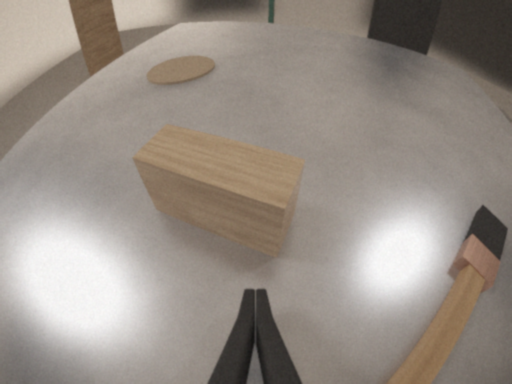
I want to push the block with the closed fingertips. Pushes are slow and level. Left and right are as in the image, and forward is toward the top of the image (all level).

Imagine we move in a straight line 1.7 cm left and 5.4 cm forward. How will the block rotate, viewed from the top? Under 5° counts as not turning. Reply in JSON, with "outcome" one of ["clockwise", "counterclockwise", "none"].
{"outcome": "counterclockwise"}

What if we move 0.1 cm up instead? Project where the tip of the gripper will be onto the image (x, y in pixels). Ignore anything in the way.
(255, 303)

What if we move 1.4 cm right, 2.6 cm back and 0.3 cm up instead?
(286, 354)

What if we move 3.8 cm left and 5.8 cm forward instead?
(193, 208)

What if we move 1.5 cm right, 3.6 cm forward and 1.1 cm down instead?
(281, 249)

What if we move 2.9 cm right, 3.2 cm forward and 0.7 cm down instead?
(305, 251)
